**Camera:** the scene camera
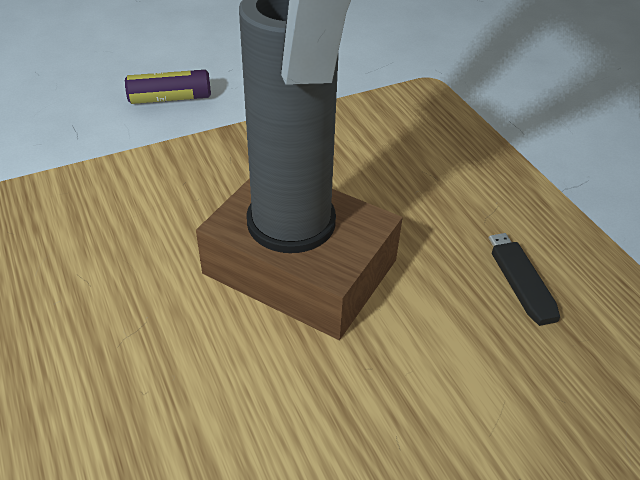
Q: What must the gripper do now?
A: It's lined up and straight, so guide it straight in.
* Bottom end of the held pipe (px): (291, 213)
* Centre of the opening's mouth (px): (291, 213)
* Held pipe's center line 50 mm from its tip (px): (290, 100)
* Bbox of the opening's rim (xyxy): [251, 187, 330, 241]
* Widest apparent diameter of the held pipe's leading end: 78 px
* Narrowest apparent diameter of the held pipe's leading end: 53 px
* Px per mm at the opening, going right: 2.7
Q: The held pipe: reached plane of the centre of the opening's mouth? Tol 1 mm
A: Yes
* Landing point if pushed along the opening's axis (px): (291, 213)
